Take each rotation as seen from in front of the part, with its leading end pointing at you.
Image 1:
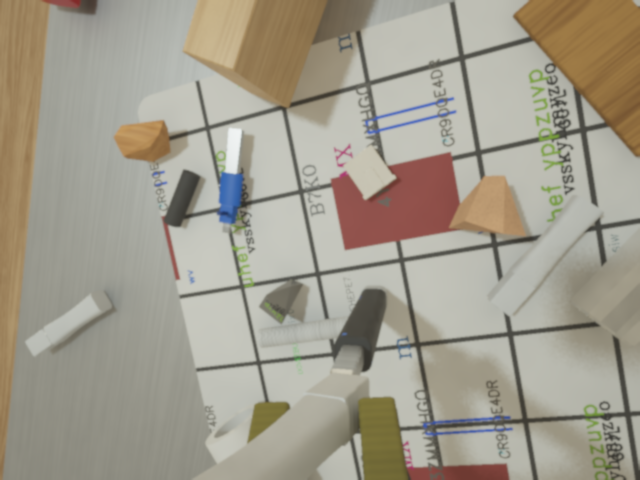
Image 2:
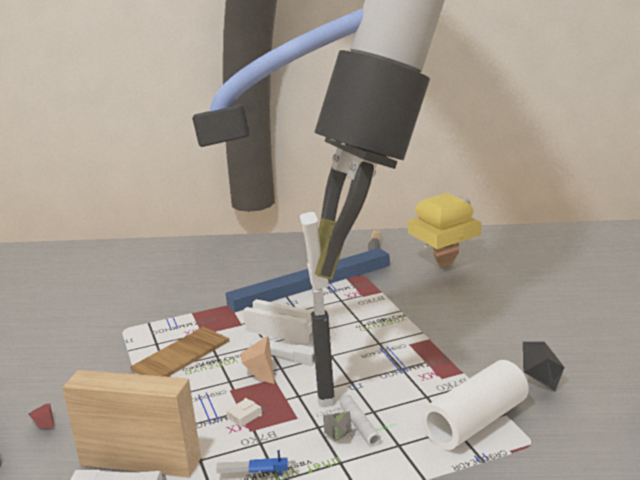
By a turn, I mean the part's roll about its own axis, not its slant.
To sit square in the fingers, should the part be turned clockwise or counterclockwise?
Clockwise
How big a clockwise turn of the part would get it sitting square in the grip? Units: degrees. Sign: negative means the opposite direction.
2.4
